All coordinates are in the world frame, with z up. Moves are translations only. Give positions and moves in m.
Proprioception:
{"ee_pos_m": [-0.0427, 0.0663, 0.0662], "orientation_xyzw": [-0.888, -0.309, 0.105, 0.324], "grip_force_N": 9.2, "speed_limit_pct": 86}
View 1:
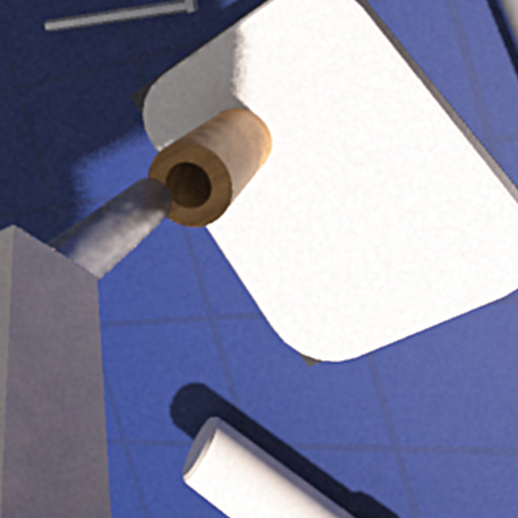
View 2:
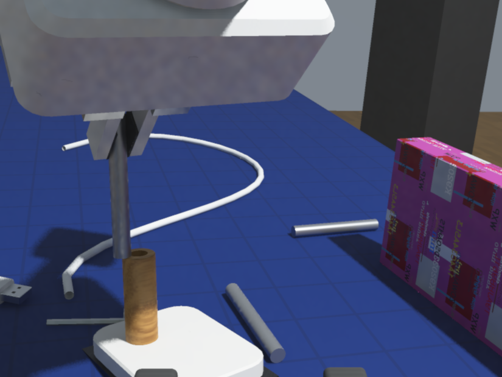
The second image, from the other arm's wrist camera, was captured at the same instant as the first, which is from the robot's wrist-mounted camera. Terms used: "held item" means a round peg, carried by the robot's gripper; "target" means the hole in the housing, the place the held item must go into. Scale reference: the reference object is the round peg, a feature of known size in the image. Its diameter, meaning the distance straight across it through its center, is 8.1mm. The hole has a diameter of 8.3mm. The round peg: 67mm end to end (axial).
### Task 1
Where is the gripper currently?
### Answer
[-0.0427, 0.0663, 0.0662]
